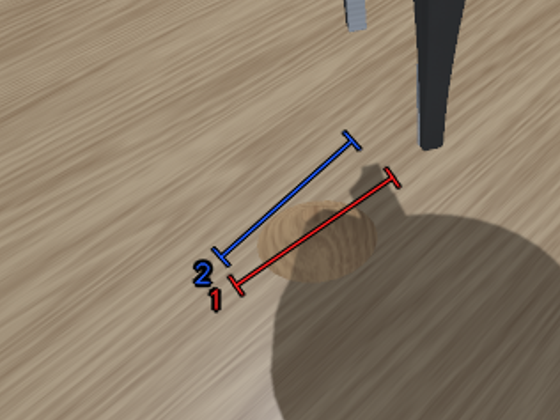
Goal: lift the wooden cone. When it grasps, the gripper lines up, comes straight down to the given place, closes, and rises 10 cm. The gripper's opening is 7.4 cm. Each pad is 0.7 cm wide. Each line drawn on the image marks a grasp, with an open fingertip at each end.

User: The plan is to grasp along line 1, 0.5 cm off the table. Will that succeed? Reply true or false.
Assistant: false
